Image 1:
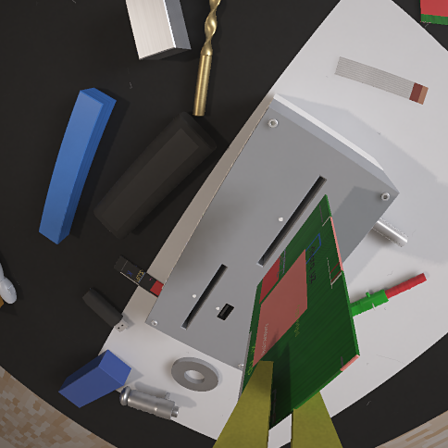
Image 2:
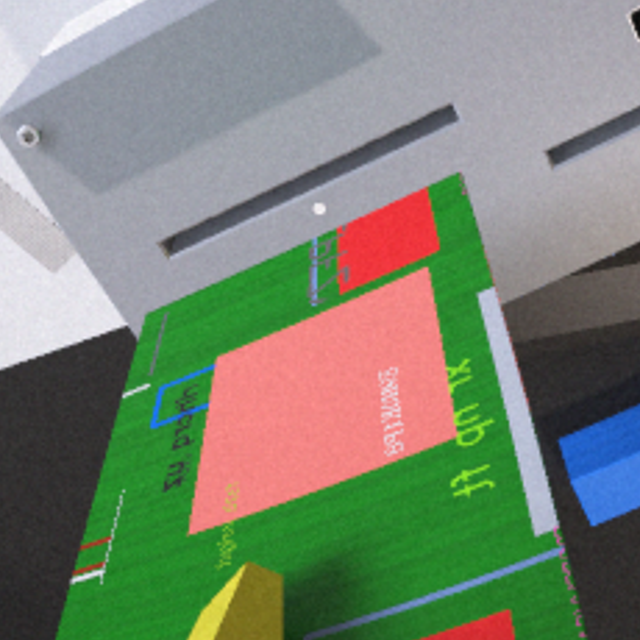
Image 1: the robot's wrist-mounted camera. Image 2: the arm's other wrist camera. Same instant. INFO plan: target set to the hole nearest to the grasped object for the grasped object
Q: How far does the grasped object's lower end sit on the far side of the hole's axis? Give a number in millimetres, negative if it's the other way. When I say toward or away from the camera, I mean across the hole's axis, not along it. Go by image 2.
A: 0.7
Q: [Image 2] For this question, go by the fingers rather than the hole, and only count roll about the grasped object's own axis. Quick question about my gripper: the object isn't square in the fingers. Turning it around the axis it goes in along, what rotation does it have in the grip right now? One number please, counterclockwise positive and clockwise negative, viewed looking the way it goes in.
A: -31°
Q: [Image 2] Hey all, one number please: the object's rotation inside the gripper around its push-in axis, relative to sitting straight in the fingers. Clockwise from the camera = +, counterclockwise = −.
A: 31°
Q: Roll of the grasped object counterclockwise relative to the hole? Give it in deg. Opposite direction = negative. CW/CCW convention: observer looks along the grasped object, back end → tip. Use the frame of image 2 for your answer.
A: 0
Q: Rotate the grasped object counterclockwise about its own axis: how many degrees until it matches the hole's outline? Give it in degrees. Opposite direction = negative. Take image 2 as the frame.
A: 0
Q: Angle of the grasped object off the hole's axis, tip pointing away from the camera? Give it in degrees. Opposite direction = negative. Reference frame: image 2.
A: 0
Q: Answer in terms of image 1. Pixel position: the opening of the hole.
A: (289, 224)
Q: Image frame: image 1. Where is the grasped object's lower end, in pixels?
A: (289, 243)
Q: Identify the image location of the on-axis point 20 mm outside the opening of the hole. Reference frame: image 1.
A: (288, 244)
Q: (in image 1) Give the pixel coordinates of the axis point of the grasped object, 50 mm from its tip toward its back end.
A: (286, 321)
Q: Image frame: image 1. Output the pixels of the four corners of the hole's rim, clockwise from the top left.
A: (319, 176), (325, 179), (262, 266), (257, 263)
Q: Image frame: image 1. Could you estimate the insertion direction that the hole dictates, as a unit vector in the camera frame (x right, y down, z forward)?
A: [0.06, -0.42, 0.91]
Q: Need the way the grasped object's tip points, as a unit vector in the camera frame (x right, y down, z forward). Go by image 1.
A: [0.06, -0.41, 0.91]
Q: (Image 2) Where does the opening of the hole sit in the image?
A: (305, 184)
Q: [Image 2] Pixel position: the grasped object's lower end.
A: (298, 247)
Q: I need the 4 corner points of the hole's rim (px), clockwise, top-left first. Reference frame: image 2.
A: (160, 243), (452, 105), (460, 121), (169, 257)
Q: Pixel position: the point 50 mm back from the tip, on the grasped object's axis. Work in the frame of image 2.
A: (287, 469)
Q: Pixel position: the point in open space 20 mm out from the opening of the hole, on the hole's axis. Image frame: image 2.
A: (304, 240)
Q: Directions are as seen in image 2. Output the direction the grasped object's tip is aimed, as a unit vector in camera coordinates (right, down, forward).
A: [0.06, -0.41, 0.91]
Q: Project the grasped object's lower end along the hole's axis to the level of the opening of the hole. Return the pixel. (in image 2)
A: (300, 188)
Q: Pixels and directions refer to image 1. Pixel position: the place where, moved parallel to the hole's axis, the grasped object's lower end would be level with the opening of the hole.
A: (290, 222)
